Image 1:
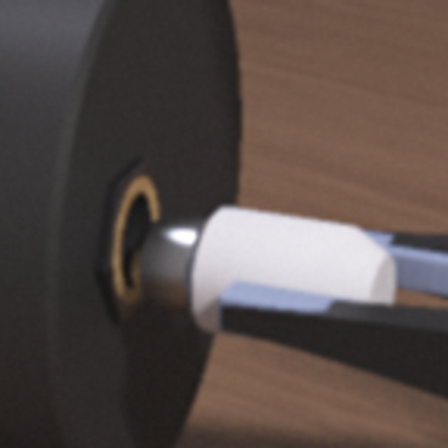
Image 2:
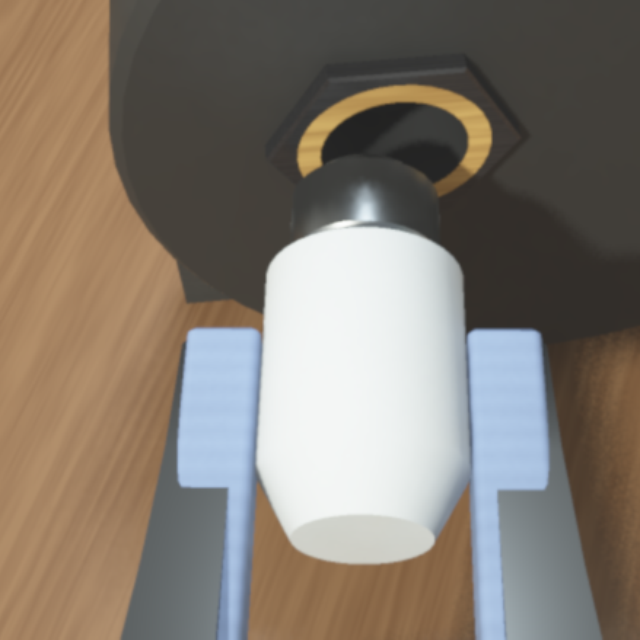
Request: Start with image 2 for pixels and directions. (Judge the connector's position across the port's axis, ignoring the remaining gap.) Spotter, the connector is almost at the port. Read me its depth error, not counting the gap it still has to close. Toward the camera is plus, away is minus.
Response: -1.3 mm
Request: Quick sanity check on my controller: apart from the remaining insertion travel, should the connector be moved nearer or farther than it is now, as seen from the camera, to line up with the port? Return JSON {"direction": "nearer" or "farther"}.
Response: {"direction": "nearer"}
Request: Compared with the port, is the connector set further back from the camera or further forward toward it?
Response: Further back
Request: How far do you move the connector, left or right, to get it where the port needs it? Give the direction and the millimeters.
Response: 4.1 mm right
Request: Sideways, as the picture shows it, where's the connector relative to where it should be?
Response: Too far left
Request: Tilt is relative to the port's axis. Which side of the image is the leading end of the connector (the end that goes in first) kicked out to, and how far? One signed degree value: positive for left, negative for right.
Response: -7°
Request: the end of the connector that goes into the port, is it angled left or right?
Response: right
